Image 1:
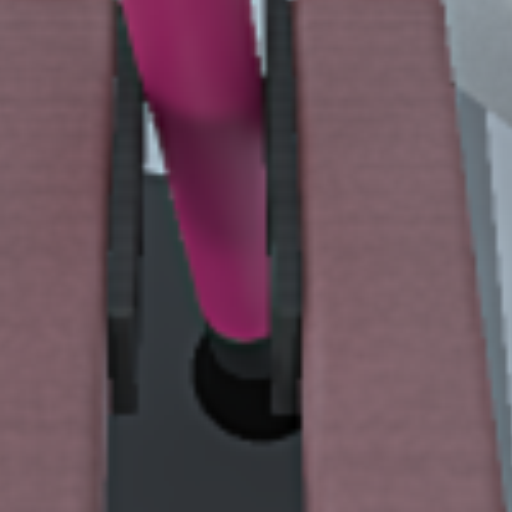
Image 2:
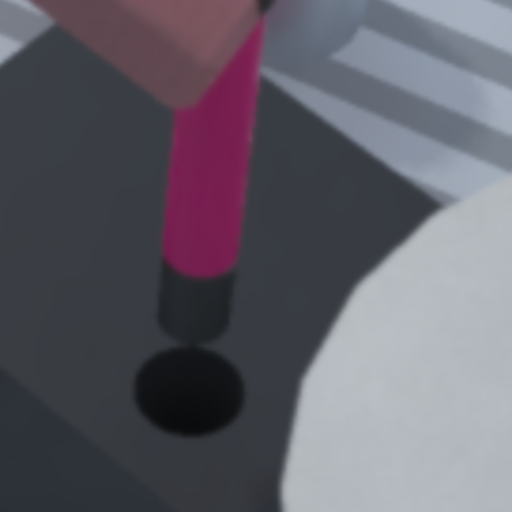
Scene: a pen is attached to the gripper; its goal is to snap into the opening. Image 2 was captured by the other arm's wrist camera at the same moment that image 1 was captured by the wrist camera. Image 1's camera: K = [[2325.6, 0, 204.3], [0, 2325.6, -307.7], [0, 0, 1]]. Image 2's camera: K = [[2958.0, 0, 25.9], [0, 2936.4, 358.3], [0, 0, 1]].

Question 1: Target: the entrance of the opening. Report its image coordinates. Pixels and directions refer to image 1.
[261, 372]
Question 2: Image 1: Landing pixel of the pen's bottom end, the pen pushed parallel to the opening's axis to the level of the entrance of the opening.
[253, 379]
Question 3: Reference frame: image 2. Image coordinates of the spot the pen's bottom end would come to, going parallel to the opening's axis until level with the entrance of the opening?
[187, 384]
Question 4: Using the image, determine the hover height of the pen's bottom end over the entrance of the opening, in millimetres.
11.1 mm
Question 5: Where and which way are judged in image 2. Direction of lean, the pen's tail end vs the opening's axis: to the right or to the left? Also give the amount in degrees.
Right, 1 degree
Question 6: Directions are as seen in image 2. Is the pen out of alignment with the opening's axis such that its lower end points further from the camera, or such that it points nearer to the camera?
Nearer
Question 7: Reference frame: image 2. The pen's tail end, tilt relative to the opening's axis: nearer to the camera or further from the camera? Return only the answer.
Further
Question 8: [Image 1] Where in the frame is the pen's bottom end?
[256, 337]
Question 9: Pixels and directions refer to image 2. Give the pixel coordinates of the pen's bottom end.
[192, 324]
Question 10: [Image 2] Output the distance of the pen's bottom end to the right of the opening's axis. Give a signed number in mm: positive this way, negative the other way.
-0.3
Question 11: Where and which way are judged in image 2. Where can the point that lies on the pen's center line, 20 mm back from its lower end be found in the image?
[206, 194]
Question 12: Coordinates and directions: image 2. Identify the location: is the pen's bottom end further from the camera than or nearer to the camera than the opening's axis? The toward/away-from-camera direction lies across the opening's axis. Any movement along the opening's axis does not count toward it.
Further
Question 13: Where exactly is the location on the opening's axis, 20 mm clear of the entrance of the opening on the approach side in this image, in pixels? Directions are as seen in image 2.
[199, 280]
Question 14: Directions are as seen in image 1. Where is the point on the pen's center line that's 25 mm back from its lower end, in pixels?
[235, 235]
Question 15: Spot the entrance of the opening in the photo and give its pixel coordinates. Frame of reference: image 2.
[189, 391]
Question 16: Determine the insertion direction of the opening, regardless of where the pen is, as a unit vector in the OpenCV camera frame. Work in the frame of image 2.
[-0.01, 0.59, 0.81]
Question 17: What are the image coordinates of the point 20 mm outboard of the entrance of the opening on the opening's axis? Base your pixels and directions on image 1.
[266, 293]
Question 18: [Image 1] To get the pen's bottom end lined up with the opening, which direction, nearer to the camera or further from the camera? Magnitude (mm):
Further, 0.7 mm
